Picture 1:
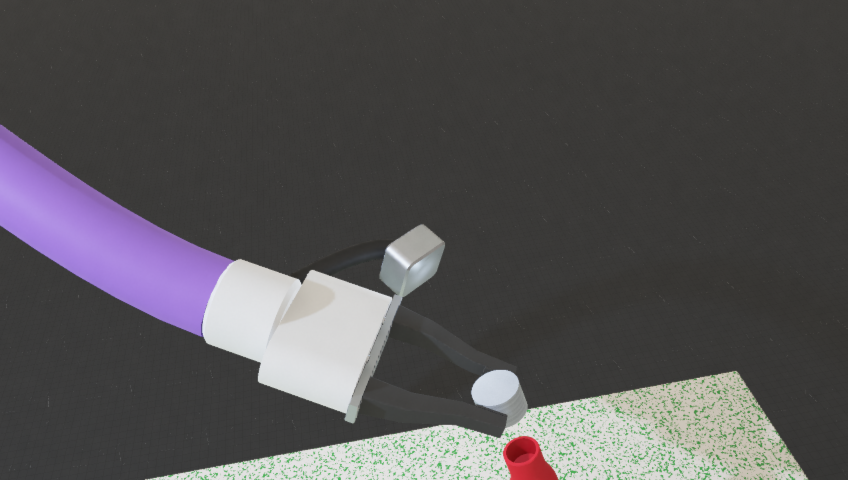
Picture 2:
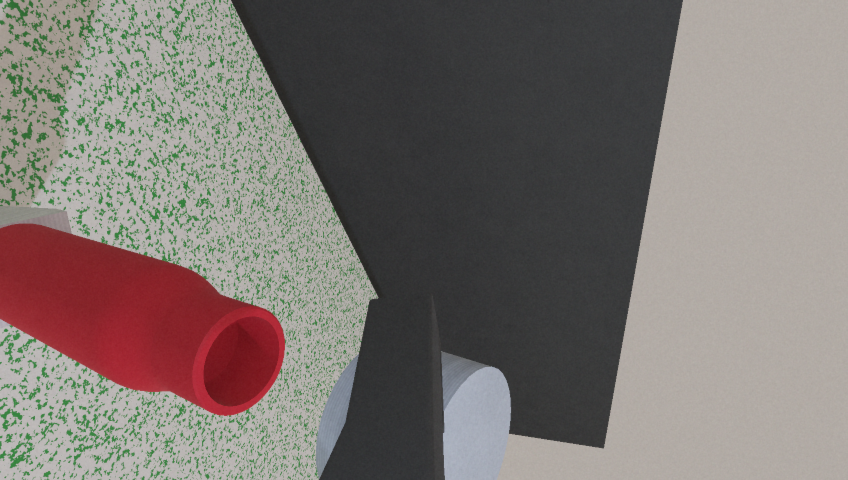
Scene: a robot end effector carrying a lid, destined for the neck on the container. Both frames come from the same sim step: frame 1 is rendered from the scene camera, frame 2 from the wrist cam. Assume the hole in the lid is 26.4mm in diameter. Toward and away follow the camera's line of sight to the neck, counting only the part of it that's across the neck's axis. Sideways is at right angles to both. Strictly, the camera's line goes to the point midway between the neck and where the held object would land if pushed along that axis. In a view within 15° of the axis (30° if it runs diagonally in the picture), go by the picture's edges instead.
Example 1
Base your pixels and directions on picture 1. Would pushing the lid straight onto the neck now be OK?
Yes. It's lined up and straight, so push it straight on.

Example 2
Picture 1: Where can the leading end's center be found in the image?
(504, 410)

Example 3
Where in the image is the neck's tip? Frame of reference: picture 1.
(520, 450)

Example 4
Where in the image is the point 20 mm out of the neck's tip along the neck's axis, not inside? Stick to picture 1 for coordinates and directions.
(512, 429)

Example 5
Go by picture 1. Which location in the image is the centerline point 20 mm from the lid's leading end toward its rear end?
(495, 387)

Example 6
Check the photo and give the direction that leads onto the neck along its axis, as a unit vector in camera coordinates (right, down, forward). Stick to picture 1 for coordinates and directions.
[0.33, 0.80, 0.50]

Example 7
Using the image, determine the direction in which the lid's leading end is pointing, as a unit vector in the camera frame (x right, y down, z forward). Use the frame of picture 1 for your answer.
[0.33, 0.80, 0.50]

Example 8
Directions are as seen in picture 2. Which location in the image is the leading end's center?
(373, 417)

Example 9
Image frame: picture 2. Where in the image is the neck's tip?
(243, 361)

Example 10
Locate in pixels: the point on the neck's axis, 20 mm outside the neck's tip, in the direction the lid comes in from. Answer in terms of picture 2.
(307, 387)

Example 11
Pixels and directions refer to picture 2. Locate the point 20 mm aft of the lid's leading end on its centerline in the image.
(467, 456)

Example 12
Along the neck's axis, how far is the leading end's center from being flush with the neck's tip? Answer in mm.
37.9 mm

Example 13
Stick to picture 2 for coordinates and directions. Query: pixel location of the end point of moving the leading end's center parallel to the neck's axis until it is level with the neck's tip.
(242, 362)

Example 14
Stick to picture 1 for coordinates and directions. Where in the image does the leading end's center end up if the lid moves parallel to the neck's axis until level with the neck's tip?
(520, 450)
